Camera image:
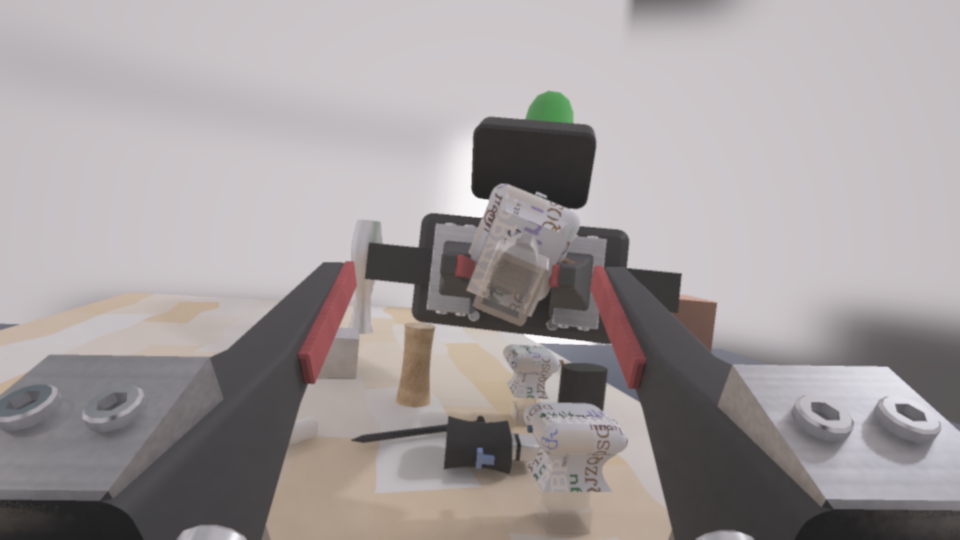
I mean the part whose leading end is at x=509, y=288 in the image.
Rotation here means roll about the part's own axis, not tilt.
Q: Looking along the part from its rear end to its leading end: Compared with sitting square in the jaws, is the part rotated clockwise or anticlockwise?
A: anticlockwise
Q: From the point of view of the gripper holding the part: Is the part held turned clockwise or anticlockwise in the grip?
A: anticlockwise
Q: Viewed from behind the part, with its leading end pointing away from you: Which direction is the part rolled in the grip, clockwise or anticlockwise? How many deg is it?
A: anticlockwise, 18°
